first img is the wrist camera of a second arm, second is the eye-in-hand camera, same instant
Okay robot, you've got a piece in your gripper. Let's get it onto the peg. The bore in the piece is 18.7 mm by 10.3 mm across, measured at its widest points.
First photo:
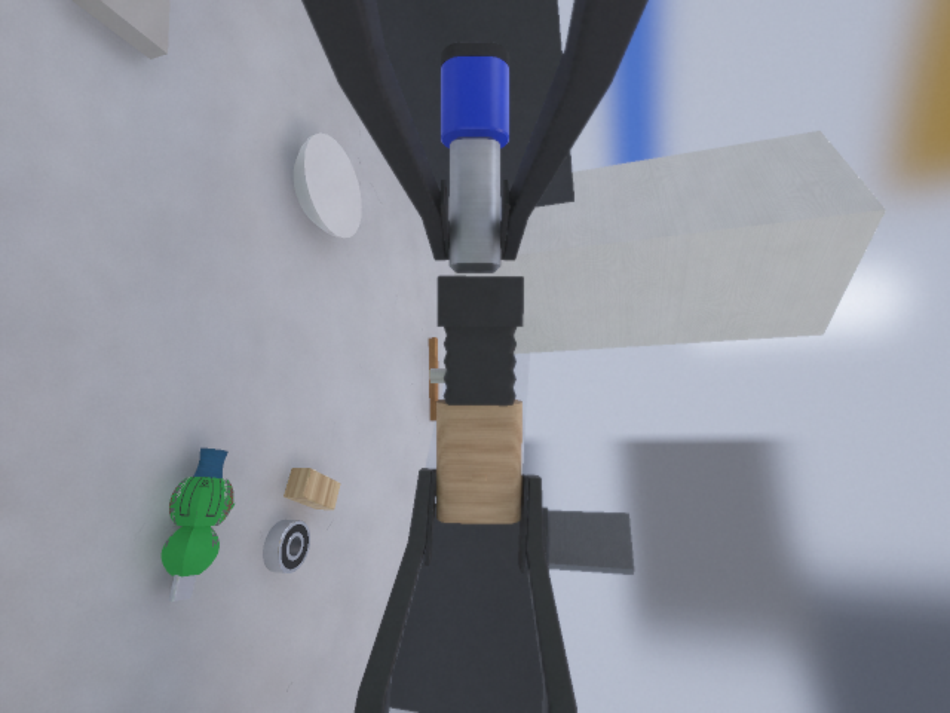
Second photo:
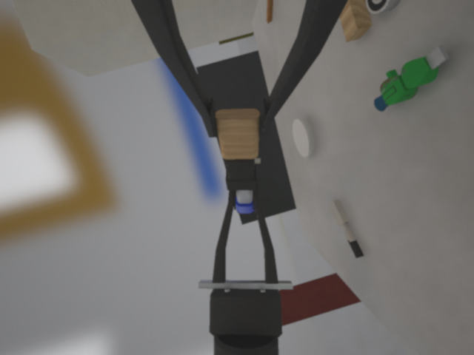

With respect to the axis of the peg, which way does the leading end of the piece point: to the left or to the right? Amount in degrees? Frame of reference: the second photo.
1° left
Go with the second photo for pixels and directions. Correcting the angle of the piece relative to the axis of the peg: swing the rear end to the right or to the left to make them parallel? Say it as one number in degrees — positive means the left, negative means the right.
1
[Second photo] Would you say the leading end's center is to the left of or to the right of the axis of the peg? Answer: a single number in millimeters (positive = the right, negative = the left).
-1.9
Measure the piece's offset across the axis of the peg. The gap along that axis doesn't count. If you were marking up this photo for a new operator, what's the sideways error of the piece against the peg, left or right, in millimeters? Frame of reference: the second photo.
Left, 1.9 mm
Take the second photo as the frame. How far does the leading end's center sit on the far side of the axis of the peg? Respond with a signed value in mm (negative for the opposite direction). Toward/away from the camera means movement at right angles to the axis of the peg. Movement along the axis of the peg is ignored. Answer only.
0.3
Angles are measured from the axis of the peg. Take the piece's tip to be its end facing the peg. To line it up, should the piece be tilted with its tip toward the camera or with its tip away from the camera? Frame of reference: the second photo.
Tilt it 6° with its tip away from the camera.
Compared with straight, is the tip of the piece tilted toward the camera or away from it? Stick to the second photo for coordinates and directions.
The tip is tilted 6° toward the camera.
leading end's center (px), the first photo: (480, 279)
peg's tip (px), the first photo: (475, 271)
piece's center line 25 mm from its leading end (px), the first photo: (479, 349)
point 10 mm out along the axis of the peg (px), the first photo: (475, 299)
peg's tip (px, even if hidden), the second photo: (243, 183)
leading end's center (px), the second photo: (241, 181)
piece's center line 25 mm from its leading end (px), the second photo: (240, 167)
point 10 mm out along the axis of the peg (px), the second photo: (243, 178)
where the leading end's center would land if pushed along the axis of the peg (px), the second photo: (241, 183)
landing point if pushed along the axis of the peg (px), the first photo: (480, 271)
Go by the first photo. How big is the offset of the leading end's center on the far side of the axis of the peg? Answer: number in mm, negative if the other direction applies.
0.1
